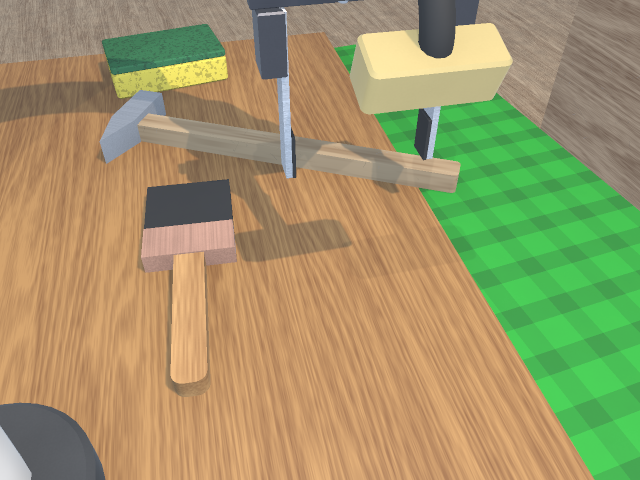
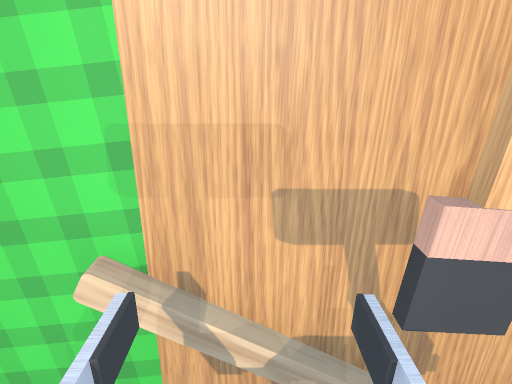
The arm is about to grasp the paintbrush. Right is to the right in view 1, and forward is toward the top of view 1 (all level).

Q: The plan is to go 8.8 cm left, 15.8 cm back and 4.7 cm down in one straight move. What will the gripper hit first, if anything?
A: The paintbrush
